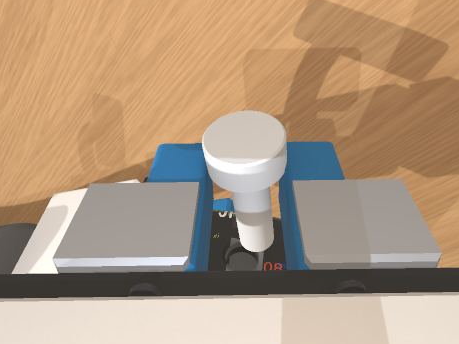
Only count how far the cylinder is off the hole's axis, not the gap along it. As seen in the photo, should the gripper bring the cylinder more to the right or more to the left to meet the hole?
It should bring it more to the left.
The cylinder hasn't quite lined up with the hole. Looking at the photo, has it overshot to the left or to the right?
It has overshot to the right.
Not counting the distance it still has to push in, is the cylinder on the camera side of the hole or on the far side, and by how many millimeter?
On the far side, 2.4 mm.
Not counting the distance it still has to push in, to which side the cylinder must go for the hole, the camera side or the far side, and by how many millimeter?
To the camera side, 2.4 mm.
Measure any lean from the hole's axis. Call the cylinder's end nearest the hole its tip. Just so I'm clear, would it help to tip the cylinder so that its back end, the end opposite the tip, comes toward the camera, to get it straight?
Yes
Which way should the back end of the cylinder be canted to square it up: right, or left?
It should be canted right.
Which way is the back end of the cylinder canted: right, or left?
It's canted left.
